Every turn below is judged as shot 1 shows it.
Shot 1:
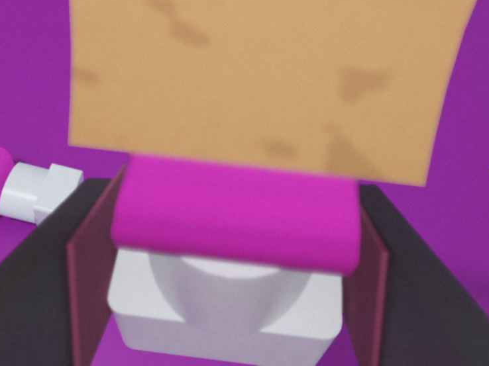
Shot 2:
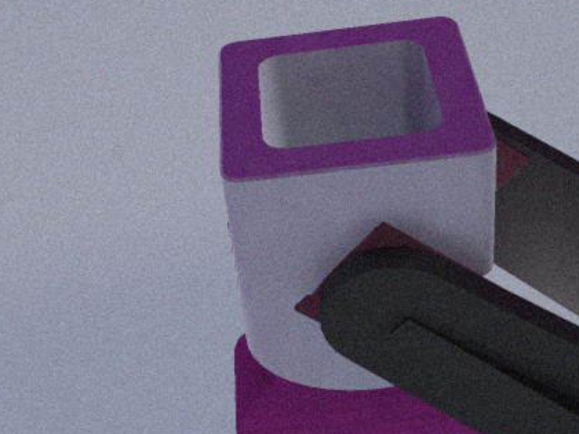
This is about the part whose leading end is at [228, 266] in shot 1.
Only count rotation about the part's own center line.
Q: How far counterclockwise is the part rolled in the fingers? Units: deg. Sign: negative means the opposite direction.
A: -4.4

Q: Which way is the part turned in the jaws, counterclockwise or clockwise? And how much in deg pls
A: 4.4° clockwise
